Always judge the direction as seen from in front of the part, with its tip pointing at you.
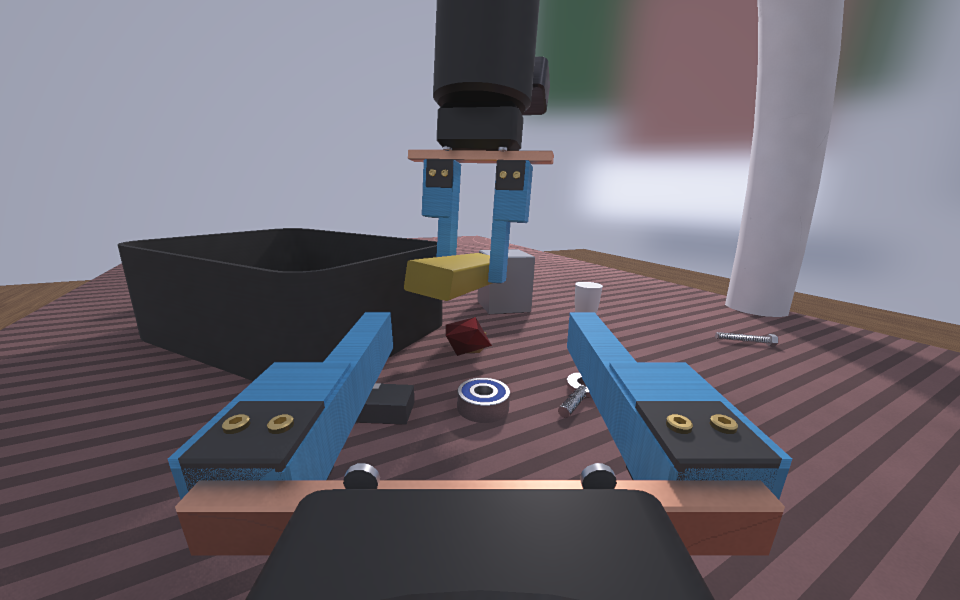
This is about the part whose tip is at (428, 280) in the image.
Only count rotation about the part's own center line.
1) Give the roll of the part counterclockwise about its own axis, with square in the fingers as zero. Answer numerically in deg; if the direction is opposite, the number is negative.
-7
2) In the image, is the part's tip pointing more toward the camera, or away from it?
toward
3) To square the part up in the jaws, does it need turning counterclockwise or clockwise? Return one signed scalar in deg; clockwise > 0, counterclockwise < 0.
-7
